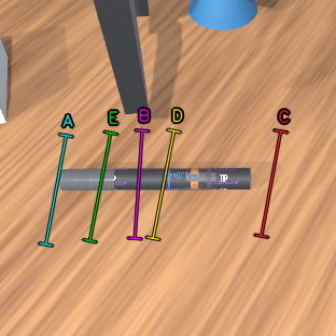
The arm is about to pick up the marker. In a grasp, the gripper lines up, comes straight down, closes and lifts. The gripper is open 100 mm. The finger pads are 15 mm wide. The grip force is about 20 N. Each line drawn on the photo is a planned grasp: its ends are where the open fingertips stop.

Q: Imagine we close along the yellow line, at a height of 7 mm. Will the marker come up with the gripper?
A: Yes
